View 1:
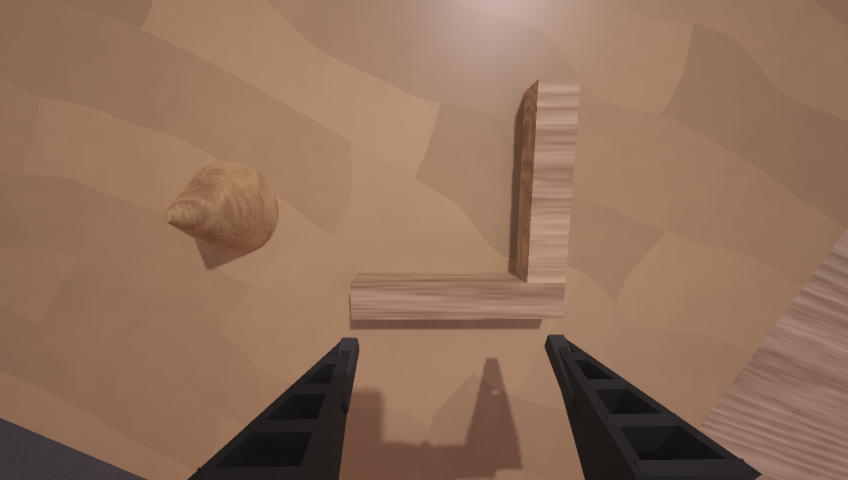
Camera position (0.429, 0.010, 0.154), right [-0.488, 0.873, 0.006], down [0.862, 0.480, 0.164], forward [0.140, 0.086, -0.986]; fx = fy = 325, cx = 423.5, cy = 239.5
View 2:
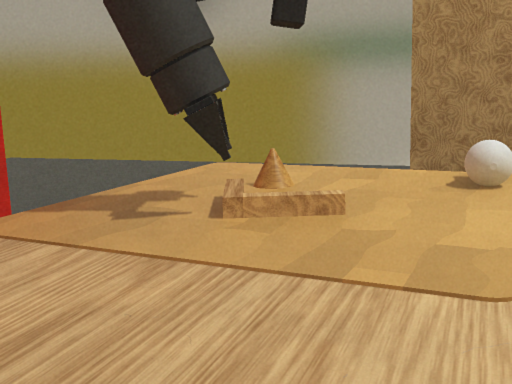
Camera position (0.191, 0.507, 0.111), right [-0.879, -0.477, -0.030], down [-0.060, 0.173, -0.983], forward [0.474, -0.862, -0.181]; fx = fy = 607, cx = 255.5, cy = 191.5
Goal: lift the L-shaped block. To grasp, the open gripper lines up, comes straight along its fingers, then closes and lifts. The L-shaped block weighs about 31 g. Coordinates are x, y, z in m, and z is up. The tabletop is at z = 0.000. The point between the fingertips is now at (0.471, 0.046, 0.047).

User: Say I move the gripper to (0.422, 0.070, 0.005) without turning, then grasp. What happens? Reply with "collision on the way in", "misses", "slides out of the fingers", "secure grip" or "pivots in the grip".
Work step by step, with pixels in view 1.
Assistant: Open fingertips: (469, 236) and (610, 234)
Their height above the table: 0.005 m
Way in: clear.
The fingers overlap it by 0.014 m from their tips.
Width at the pads: 0.016 m
Once gripped, the pads press on it head-on.
Weight: about 31 g
Center of mass: (496, 245)
The pads can hold that.
Answer: secure grip

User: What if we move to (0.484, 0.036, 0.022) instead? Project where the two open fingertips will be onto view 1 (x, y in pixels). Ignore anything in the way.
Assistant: (335, 330) and (487, 328)

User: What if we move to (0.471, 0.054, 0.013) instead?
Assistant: (388, 315) and (531, 313)
